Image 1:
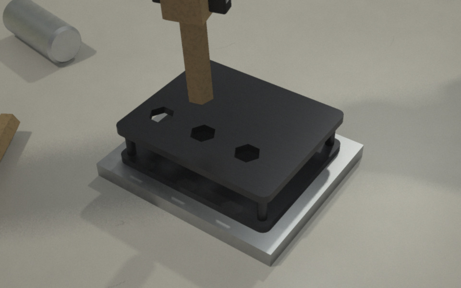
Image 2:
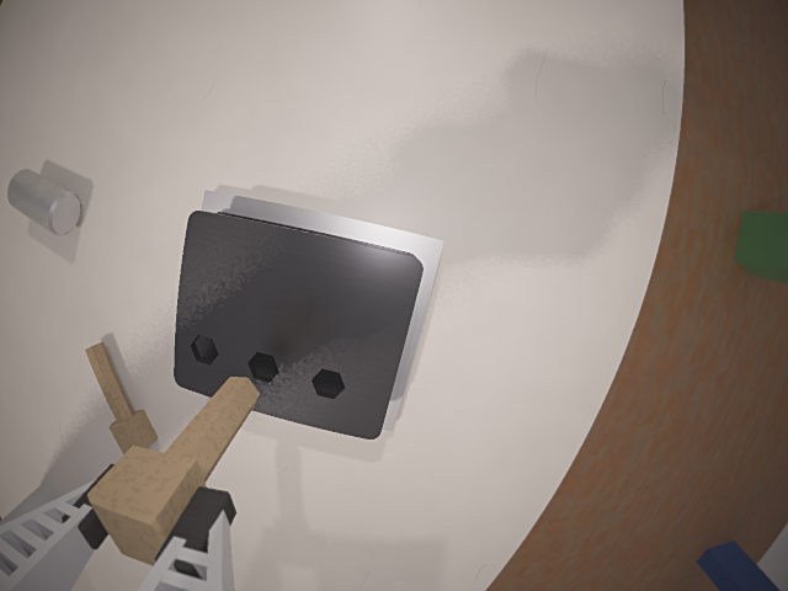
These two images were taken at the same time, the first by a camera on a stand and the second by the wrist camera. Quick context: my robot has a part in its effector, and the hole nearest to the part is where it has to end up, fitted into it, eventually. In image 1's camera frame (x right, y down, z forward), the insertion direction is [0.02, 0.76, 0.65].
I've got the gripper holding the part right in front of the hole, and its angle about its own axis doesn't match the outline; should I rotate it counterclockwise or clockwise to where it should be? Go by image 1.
Rotate it 13.5° clockwise.
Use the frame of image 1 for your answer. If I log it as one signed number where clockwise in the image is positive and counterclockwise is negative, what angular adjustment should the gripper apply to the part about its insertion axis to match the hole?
13.5°
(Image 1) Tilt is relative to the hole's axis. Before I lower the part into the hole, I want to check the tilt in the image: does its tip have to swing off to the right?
No
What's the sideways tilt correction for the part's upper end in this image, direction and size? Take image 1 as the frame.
Right, 2.1°
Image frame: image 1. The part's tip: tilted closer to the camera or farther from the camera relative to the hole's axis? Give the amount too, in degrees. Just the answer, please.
Farther, 2.4°
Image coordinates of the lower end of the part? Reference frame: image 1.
(200, 95)
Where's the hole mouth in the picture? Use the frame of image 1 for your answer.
(202, 133)
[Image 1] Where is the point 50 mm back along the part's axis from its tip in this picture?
(190, 6)
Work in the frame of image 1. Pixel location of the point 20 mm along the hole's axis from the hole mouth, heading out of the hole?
(200, 101)
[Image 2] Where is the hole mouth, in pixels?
(263, 367)
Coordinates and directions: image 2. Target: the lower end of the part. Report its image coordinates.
(242, 392)
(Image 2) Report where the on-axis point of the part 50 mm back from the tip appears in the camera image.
(170, 489)
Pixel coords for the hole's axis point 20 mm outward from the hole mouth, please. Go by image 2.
(245, 388)
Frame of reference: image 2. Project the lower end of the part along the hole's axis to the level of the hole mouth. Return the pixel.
(263, 367)
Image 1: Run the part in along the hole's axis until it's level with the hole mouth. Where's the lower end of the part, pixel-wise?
(202, 133)
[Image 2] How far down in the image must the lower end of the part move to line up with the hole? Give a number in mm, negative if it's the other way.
0.0
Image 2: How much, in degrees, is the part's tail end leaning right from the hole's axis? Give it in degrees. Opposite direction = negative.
-0.9
